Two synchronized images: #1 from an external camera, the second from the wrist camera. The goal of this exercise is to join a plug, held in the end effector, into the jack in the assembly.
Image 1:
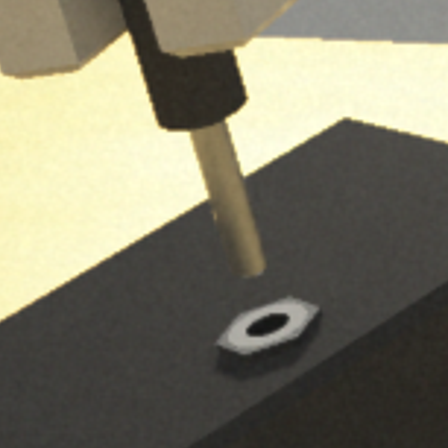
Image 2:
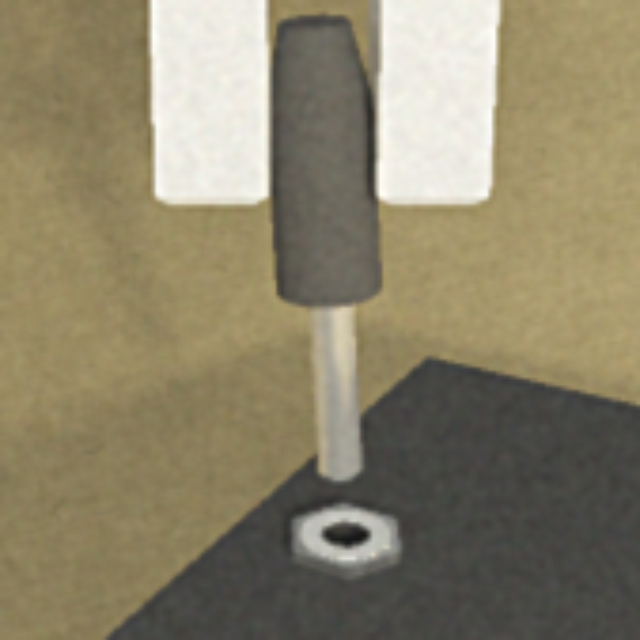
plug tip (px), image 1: (251, 271)
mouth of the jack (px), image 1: (267, 325)
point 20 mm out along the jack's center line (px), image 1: (202, 148)
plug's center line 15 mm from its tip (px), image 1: (210, 137)
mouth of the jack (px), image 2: (345, 534)
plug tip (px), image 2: (340, 472)
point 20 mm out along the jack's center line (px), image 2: (348, 332)
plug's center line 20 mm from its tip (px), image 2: (328, 266)
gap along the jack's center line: 6.2 mm
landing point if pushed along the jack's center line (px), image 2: (339, 533)
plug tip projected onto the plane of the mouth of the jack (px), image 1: (271, 325)

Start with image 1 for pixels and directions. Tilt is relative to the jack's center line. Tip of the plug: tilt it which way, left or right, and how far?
3.0° to the right

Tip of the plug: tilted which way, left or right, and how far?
3.0° to the left

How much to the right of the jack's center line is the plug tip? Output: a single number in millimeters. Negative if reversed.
0.4
